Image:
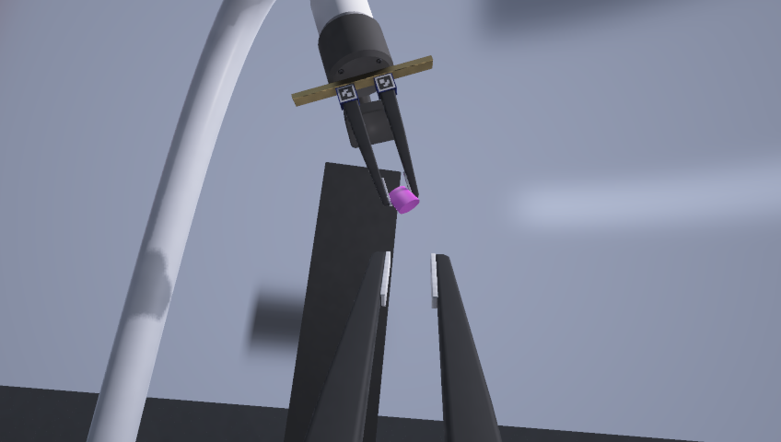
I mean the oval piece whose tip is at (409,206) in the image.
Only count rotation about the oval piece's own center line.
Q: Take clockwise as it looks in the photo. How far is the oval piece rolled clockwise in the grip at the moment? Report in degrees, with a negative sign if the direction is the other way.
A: -16
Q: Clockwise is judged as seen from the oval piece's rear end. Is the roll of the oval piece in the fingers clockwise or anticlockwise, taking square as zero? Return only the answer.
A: Clockwise
